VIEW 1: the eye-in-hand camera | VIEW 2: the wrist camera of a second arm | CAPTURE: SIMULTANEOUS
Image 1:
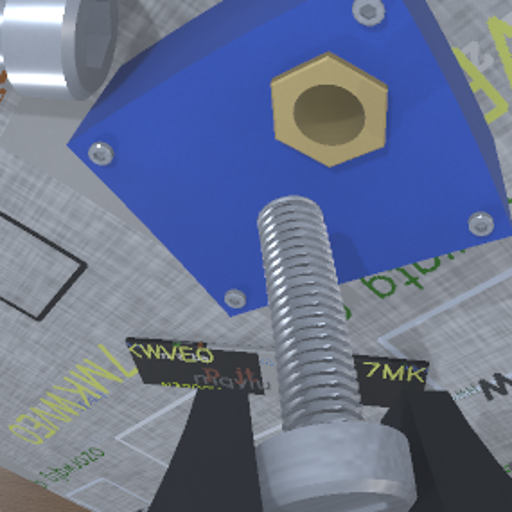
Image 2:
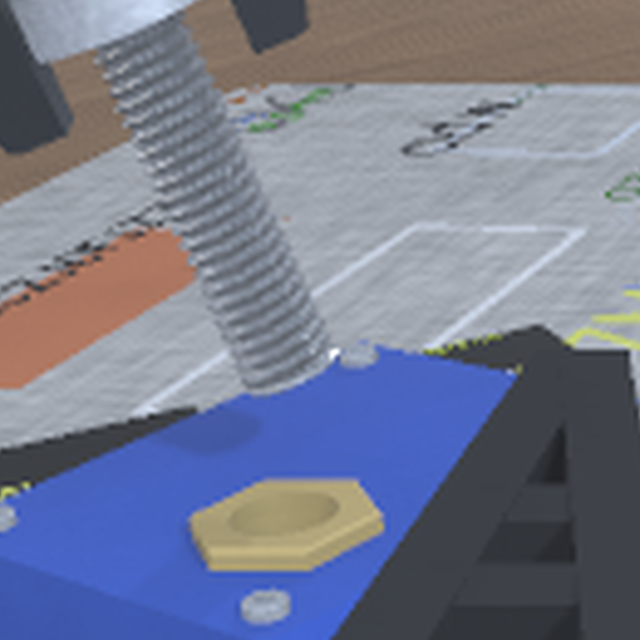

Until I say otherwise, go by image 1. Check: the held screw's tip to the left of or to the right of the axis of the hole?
Left
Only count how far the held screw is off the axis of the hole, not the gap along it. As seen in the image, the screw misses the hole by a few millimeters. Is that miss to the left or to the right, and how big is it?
To the left, 3.8 mm
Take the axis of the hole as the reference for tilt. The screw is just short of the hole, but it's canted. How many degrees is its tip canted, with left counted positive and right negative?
+15.5°
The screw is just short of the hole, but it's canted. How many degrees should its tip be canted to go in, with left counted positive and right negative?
-15.5°
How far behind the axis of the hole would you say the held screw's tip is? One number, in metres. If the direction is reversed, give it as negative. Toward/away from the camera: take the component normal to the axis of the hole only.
+0.0159
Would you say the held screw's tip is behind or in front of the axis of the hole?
Behind
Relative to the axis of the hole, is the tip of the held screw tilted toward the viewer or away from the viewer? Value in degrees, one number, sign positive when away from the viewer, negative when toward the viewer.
-4.1
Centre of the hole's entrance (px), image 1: (329, 115)
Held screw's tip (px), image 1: (290, 218)
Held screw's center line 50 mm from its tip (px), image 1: (331, 493)
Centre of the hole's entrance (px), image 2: (283, 513)
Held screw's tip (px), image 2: (293, 374)
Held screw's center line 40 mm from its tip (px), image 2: (149, 59)
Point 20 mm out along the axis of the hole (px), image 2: (258, 344)
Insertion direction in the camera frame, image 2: [0.11, 0.94, 0.31]
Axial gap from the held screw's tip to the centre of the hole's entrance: 0.0104 m
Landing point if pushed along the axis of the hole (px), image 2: (306, 457)
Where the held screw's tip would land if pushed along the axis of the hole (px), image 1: (296, 183)
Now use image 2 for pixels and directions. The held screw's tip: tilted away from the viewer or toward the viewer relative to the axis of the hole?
Toward
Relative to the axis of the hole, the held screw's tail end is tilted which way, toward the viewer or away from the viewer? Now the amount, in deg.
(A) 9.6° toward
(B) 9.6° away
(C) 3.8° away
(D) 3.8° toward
C
